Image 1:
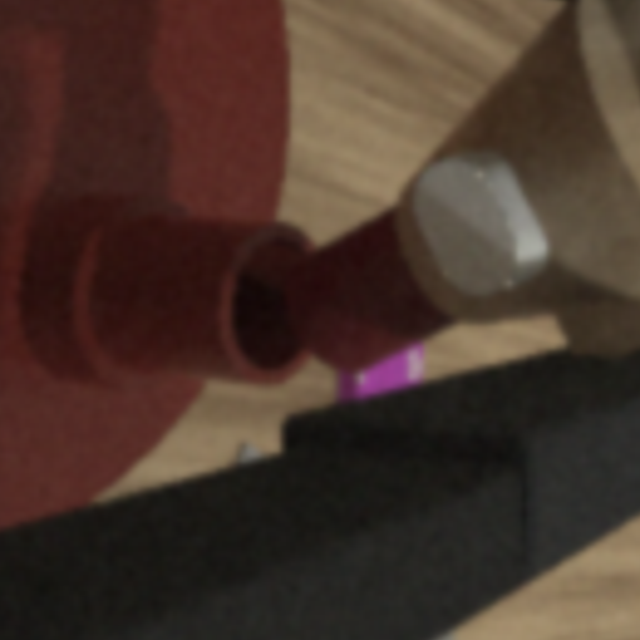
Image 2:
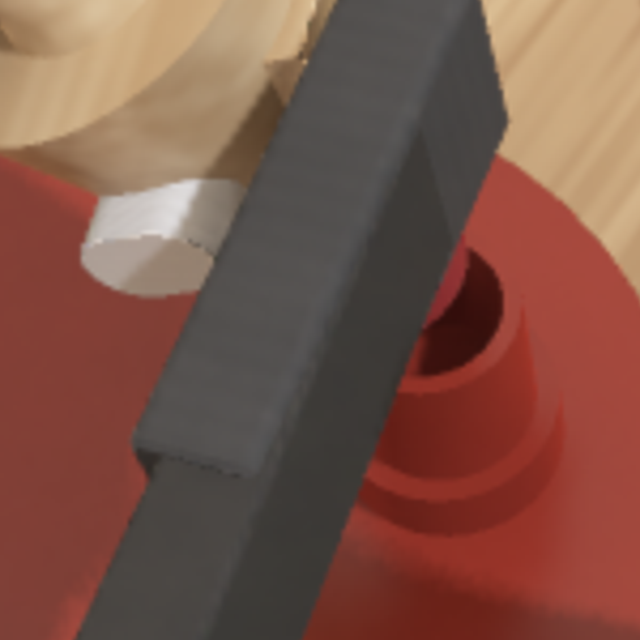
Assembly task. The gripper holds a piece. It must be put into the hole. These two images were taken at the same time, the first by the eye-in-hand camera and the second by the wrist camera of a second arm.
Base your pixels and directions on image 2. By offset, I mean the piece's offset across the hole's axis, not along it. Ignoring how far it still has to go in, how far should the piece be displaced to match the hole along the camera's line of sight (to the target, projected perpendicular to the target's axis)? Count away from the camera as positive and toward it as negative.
+2 mm

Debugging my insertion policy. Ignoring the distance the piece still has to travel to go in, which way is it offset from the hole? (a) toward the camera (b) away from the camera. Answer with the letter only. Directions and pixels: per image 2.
a

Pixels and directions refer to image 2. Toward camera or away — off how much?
2 mm toward the camera.

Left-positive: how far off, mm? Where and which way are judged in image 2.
1 mm

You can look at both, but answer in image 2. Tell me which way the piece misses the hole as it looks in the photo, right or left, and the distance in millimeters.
Left, 1 millimeter

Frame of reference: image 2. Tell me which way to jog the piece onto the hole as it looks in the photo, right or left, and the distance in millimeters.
Right, 1 millimeter

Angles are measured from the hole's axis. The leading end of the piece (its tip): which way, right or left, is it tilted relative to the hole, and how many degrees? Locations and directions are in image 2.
Right, 24°

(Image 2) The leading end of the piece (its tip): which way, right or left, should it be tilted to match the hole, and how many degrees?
Left, 24°

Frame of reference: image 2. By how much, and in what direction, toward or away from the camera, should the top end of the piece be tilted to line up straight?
13° toward the camera
